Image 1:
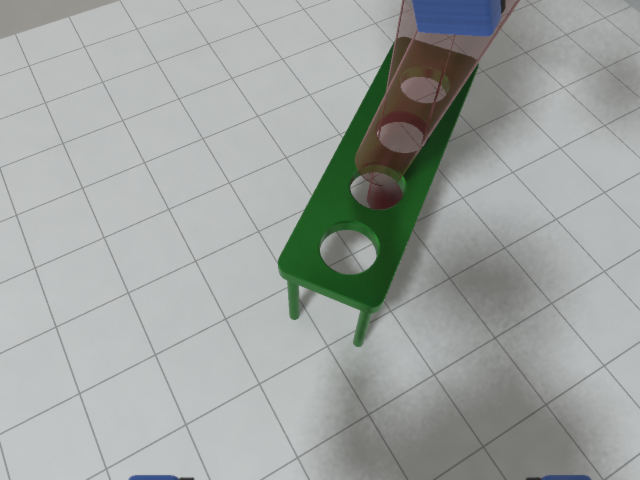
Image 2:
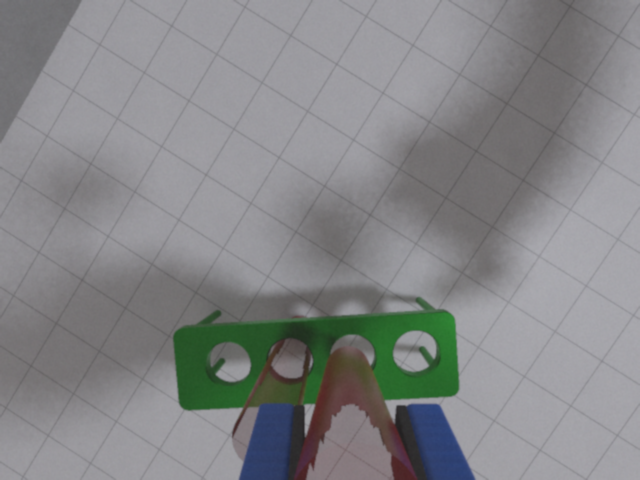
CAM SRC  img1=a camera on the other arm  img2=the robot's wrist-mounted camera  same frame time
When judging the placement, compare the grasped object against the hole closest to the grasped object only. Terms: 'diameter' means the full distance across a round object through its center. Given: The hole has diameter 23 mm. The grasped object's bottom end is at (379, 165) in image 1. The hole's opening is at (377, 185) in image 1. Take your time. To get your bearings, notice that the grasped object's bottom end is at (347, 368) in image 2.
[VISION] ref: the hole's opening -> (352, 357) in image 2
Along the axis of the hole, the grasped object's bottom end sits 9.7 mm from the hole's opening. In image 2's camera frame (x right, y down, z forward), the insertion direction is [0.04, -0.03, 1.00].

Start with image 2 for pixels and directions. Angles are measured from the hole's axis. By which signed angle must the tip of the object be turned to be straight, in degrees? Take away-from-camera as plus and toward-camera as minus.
-12°
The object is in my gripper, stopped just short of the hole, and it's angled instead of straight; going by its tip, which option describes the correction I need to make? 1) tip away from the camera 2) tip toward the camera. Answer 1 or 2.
2
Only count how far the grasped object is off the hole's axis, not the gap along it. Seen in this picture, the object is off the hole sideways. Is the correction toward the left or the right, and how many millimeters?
Toward the right, 3.0 mm
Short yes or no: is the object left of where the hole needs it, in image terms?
Yes
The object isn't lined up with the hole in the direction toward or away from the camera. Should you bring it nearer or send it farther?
Nearer
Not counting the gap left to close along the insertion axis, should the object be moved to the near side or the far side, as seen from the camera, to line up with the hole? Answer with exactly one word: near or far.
near
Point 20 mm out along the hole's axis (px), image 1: (383, 155)
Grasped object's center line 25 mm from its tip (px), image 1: (400, 128)
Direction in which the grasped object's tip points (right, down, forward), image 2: [0.06, 0.17, 0.98]
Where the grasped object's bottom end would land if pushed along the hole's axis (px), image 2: (347, 361)
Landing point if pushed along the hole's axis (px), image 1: (376, 179)
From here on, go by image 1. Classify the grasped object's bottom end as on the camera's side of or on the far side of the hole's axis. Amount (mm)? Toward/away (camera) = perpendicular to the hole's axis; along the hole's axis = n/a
3.1 mm to the far side
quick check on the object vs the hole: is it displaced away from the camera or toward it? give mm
away from the camera, 3.1 mm
